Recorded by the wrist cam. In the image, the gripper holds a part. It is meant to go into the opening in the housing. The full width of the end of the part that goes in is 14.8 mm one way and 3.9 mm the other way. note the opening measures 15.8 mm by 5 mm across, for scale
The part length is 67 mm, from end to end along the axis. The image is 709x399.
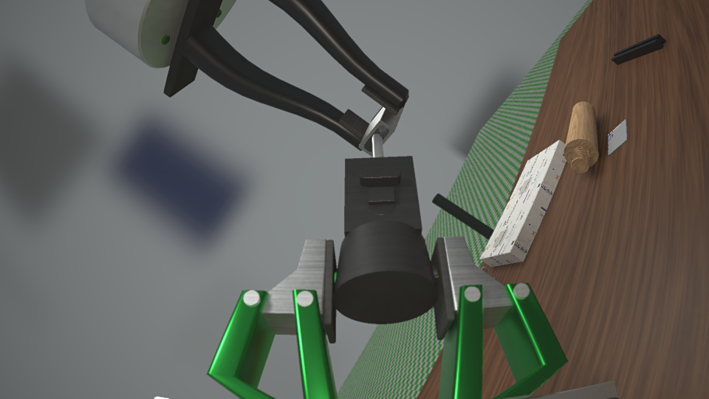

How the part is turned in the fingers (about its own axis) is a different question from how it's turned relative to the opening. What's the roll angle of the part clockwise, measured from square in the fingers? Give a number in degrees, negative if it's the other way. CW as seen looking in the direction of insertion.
-2
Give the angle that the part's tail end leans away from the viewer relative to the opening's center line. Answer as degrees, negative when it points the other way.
4
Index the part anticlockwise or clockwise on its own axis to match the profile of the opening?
Clockwise
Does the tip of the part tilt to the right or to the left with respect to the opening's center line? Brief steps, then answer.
Tip at (376, 144)
50 mm back along its center line: (383, 252)
If it were straight, that would be at (338, 233)
The difference has a component of 49.9 px to the right
At about 3.15 px/mm, that's 49.9 / 3.15 = 15.8 mm
Its tail end leans asin(15.8 / 50) = 18° that way, so its tip points to the left
Final answer: Left
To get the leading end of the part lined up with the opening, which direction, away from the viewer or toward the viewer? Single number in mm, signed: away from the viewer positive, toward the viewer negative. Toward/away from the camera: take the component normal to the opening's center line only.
5.3
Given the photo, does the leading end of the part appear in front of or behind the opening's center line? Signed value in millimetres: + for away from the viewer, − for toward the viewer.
-5.3
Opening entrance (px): (376, 138)
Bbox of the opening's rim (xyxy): [362, 123, 390, 153]
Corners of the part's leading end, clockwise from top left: (372, 134), (380, 133), (380, 154), (373, 154)
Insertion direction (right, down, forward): [0.28, -0.65, 0.71]
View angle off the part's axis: 44°
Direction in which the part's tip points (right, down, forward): [-0.01, -0.78, 0.62]
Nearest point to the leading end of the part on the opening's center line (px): (369, 152)
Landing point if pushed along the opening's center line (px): (382, 130)
